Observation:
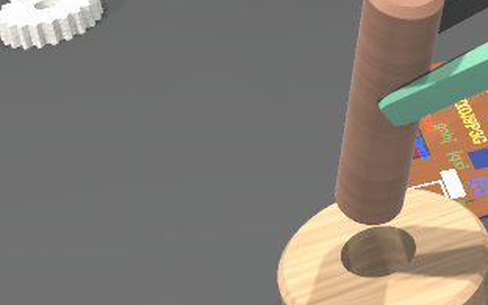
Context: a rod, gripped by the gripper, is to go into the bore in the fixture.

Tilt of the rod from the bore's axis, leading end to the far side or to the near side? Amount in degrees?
17° to the far side
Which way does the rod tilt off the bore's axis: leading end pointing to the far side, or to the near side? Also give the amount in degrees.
17° to the far side
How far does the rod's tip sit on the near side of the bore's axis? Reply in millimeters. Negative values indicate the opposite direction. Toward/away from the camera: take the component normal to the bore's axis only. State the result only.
0.5
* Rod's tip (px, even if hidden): (368, 201)
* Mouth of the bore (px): (378, 251)
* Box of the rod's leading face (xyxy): [341, 179, 395, 223]
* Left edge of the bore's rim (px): (340, 258)
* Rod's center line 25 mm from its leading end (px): (382, 122)
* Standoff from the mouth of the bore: 13.8 mm
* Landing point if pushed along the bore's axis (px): (377, 252)
